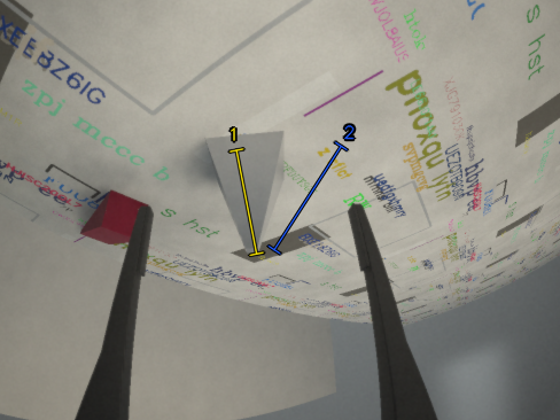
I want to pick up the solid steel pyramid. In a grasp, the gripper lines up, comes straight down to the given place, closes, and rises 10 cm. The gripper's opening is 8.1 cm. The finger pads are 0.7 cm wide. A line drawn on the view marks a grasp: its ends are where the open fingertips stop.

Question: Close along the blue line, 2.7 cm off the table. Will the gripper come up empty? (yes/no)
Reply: yes
